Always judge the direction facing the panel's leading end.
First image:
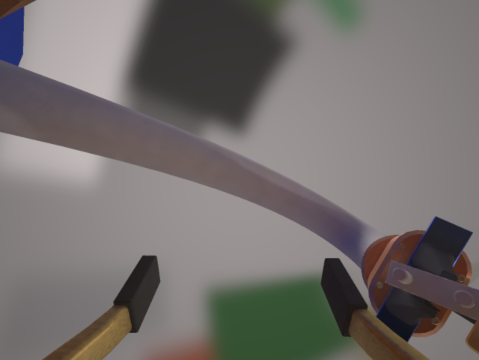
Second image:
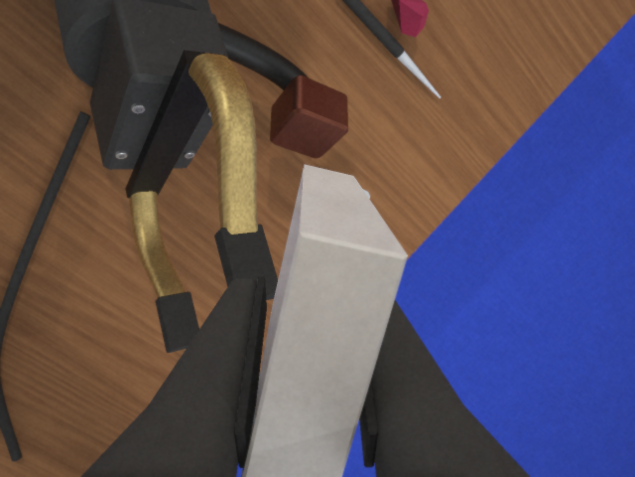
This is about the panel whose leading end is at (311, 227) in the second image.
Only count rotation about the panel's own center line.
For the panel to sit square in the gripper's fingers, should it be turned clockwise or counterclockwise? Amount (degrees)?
clockwise, 13°
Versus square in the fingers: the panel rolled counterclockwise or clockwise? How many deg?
counterclockwise, 13°
